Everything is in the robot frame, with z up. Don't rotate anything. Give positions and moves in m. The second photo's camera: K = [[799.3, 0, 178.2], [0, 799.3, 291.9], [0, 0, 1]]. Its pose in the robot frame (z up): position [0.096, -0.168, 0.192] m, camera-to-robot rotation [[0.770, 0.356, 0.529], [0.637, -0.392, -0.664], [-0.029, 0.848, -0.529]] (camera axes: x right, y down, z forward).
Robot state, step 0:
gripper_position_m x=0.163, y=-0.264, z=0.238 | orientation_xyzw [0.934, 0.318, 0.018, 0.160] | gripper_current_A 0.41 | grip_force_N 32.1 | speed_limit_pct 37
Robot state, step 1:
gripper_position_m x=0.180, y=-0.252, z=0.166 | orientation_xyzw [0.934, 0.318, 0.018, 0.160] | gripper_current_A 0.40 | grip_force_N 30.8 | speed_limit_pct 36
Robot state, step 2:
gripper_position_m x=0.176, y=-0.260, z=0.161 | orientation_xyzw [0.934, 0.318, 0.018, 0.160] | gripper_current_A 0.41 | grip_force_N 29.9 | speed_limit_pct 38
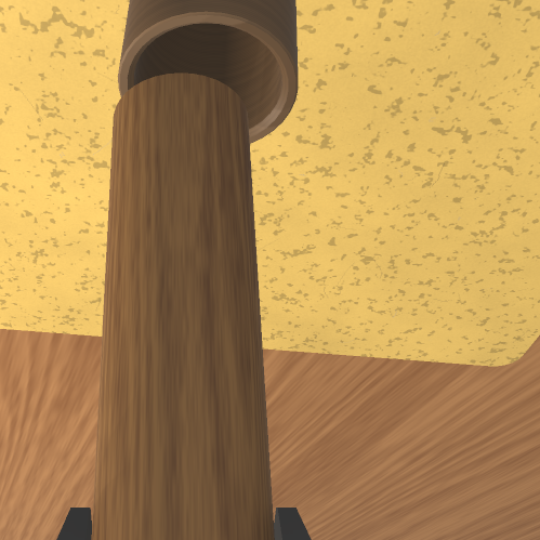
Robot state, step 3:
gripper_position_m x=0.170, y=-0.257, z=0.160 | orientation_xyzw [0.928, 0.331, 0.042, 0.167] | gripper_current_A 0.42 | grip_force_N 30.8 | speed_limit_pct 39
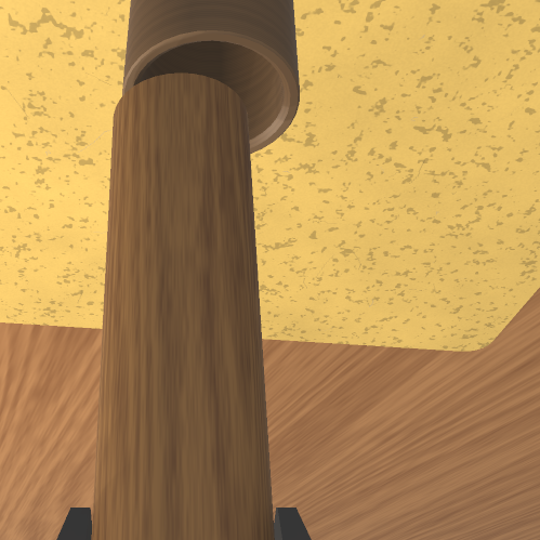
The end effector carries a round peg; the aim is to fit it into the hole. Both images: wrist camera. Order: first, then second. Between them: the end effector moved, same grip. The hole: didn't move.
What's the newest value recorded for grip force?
30.8 N
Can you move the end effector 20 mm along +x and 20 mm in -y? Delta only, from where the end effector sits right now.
x=0.020, y=-0.020, z=0.000
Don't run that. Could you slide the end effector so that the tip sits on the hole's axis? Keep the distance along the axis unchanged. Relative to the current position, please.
x=0.006, y=0.002, z=0.000
